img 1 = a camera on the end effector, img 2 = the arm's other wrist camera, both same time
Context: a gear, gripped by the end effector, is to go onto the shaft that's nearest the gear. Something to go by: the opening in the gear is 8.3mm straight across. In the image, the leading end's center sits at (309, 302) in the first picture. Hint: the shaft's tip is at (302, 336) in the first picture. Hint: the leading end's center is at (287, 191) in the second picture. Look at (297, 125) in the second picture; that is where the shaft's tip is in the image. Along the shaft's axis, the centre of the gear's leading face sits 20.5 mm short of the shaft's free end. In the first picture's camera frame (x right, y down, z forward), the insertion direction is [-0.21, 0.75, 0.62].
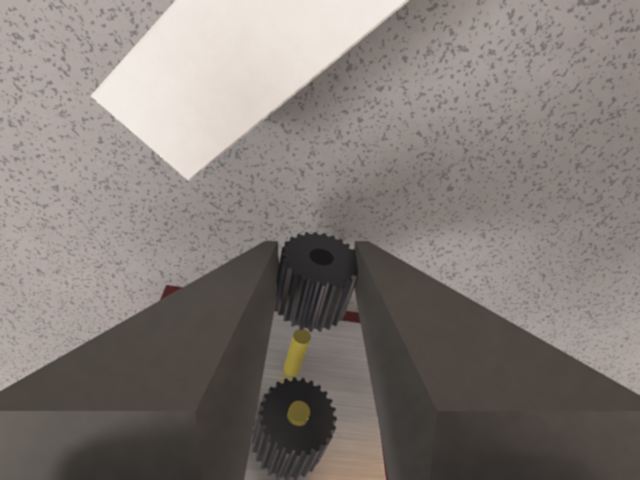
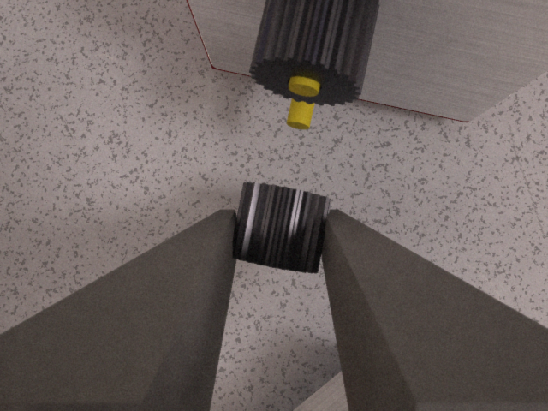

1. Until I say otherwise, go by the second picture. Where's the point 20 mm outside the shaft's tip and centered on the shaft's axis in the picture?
(283, 189)
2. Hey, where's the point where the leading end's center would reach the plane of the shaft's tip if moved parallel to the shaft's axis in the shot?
(301, 126)
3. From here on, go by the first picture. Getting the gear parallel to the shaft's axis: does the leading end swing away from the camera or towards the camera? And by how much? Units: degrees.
Away, 1°
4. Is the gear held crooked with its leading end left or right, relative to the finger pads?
Left
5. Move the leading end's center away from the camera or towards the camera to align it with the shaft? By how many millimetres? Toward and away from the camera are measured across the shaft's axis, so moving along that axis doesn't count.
0 mm
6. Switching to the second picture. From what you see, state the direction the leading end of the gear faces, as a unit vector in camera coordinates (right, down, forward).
[0.19, -0.98, 0.06]
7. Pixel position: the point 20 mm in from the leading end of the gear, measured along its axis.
(274, 257)
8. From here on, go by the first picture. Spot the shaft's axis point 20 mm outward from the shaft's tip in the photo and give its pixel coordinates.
(312, 303)
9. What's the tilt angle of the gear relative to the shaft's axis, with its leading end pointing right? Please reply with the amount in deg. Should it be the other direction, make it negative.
2
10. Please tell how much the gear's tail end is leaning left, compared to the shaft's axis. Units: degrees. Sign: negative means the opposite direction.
2
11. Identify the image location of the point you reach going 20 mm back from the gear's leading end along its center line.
(320, 261)
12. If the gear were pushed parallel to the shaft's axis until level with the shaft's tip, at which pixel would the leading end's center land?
(299, 335)
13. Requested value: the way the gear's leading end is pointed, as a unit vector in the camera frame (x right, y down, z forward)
[-0.19, 0.78, 0.60]
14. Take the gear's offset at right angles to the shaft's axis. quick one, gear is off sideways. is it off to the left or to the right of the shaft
to the left
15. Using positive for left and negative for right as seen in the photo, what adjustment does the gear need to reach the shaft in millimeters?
-1 mm
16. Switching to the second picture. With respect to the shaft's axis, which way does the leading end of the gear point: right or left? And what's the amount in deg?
Left, 2°
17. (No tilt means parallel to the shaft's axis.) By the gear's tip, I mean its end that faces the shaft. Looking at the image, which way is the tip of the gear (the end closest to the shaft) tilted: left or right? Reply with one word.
left
